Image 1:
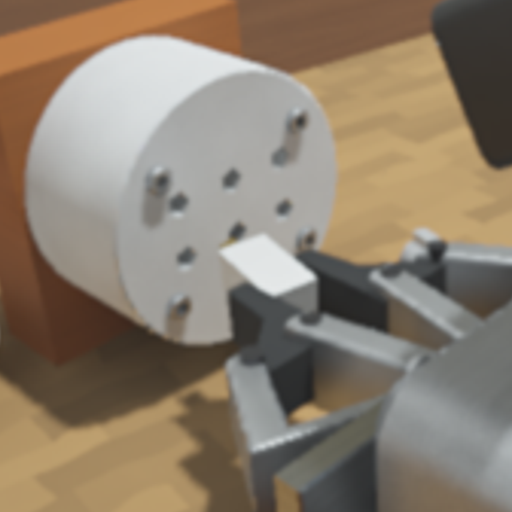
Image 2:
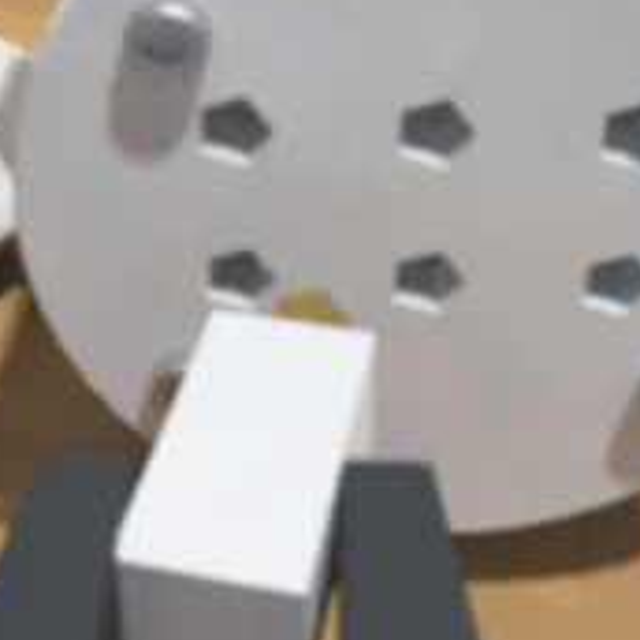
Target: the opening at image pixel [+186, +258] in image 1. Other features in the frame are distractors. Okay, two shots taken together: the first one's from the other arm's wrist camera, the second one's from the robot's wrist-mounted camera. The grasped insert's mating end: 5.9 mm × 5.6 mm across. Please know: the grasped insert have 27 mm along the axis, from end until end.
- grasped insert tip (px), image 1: (229, 249)
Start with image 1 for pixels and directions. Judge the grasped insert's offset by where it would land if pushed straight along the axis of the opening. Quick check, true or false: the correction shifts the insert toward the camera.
True
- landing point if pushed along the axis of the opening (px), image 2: (315, 253)
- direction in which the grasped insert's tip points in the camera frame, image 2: [0.23, -0.51, 0.83]
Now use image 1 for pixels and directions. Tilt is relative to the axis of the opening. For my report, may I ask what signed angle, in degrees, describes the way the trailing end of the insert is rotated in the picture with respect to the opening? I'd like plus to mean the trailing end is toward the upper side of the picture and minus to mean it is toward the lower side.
-10.3°
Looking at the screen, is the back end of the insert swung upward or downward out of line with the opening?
downward
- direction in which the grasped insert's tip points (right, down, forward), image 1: [-0.59, -0.45, 0.67]
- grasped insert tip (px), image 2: (312, 317)
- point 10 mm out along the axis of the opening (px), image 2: (228, 360)
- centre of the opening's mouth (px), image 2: (238, 279)
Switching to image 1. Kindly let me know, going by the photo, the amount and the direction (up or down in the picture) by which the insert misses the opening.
Up, 6.3 mm
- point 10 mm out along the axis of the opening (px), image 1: (214, 272)
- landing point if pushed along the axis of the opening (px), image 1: (206, 238)
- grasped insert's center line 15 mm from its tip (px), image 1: (263, 279)
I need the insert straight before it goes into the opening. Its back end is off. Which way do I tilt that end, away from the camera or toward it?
Away from the camera.
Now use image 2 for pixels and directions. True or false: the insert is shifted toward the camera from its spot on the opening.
True
